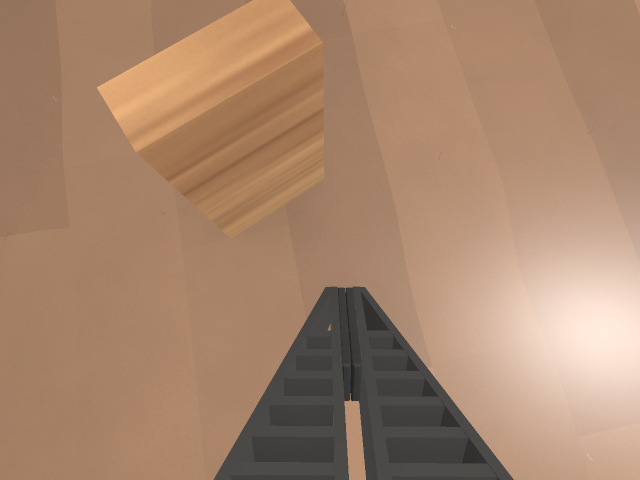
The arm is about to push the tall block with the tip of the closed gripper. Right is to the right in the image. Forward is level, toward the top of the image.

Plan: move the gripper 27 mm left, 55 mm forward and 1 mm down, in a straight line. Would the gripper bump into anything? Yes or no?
Yes
